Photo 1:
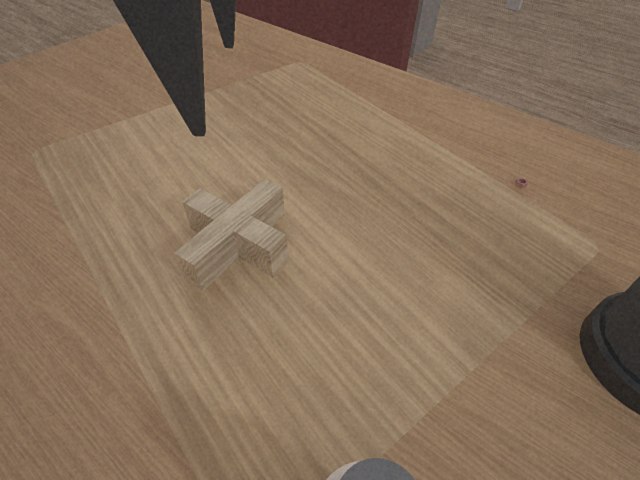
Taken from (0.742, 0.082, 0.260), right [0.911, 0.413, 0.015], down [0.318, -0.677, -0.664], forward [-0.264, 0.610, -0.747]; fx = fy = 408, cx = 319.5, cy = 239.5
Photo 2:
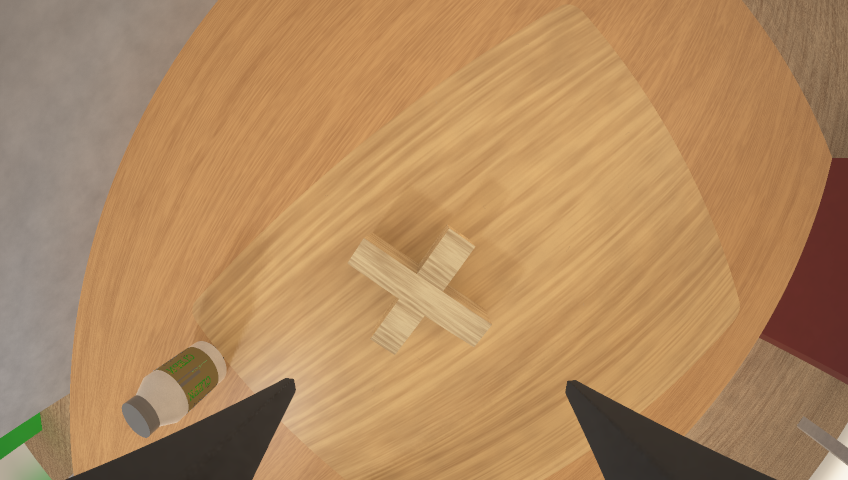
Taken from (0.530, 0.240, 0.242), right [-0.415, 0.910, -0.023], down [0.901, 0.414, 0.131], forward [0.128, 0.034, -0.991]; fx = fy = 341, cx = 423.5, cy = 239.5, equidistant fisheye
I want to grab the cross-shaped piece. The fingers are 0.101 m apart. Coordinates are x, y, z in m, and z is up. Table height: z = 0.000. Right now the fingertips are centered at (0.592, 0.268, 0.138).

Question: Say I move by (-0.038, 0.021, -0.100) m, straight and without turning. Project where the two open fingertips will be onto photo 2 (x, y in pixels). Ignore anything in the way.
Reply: (406, 265) and (564, 264)

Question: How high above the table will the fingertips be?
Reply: 0.038 m

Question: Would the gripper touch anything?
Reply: No.
